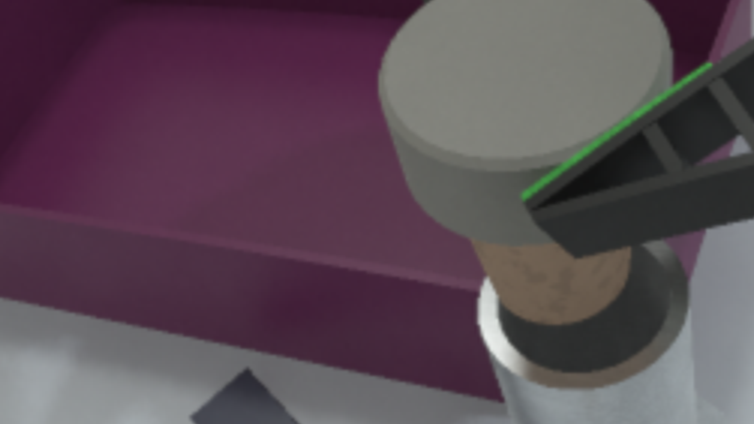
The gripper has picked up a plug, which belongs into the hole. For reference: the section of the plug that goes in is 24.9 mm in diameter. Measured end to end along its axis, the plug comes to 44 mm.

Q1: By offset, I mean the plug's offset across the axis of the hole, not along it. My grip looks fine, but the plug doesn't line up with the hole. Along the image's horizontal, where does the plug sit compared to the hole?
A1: To the left of it.
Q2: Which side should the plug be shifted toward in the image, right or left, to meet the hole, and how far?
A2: Right, 2.5 mm
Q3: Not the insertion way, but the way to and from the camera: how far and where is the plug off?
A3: 5.1 mm too far from the camera
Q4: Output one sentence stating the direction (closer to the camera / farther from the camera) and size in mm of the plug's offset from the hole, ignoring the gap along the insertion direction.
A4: The plug is 5.1 mm farther from the camera.
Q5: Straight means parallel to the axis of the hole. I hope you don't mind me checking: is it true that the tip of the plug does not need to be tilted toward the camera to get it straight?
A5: No
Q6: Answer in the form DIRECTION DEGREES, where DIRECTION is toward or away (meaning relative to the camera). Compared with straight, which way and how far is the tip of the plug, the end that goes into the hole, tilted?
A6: away 2
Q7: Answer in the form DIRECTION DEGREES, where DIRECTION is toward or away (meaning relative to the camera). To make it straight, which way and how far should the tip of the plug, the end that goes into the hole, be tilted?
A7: toward 2
